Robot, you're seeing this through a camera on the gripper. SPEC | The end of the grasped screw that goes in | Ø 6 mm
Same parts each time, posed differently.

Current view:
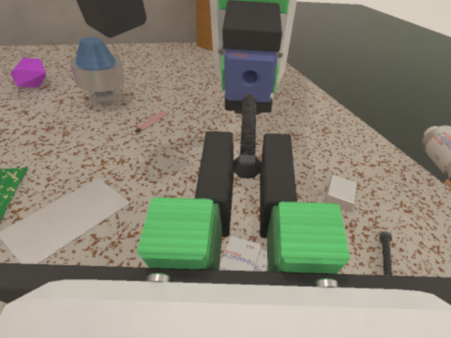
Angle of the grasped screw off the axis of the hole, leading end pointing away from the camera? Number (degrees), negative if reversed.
0

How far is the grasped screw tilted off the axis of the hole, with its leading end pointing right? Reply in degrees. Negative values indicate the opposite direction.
0

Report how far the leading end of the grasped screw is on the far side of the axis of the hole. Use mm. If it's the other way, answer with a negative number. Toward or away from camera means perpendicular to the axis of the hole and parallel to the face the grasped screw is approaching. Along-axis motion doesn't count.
4

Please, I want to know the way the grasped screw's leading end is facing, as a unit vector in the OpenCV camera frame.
[0.02, -0.79, 0.61]

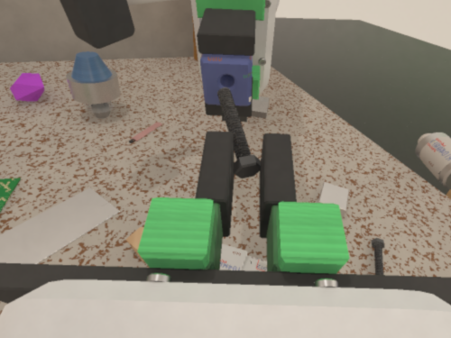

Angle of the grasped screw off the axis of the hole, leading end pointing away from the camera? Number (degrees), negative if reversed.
-7

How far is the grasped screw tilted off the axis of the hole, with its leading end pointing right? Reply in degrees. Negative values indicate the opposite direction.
-18

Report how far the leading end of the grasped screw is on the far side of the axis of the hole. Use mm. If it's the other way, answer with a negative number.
-2

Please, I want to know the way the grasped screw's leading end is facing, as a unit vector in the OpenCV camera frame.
[-0.27, -0.83, 0.48]

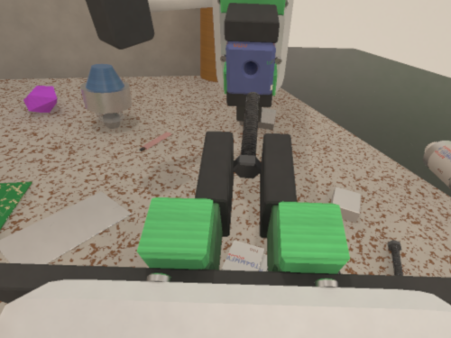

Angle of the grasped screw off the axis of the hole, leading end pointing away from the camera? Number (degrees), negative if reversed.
-10

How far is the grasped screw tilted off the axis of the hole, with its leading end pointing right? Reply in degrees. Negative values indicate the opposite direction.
2

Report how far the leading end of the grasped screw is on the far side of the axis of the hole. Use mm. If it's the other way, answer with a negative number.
4

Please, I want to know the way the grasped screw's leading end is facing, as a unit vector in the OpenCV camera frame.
[0.06, -0.81, 0.58]

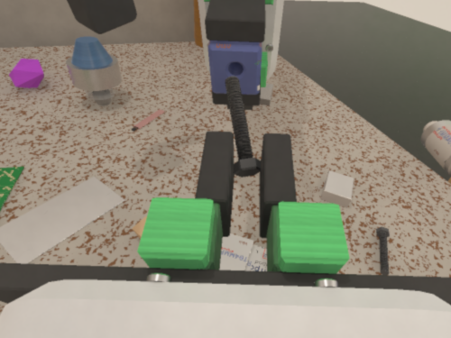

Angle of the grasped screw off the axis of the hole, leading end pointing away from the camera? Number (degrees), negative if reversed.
-17

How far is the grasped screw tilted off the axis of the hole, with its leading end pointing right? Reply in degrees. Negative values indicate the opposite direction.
-14

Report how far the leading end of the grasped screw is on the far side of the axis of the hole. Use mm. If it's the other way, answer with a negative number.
-4

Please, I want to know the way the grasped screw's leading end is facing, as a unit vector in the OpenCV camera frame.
[-0.17, -0.93, 0.32]
